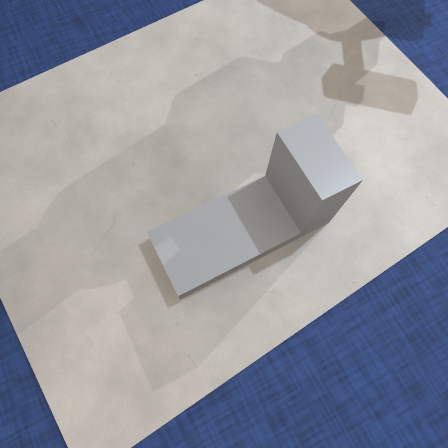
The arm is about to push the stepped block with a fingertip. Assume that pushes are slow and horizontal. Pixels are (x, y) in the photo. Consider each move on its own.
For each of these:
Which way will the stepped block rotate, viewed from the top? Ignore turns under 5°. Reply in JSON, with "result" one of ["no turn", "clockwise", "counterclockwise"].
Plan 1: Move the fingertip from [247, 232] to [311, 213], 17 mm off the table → {"result": "counterclockwise"}
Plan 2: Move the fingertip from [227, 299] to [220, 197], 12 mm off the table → {"result": "clockwise"}
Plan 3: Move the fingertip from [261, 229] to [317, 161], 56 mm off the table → {"result": "counterclockwise"}
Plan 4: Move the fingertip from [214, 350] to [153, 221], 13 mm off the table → {"result": "clockwise"}
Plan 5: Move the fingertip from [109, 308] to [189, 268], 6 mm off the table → {"result": "no turn"}
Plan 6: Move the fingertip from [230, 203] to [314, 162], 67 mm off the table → {"result": "no turn"}
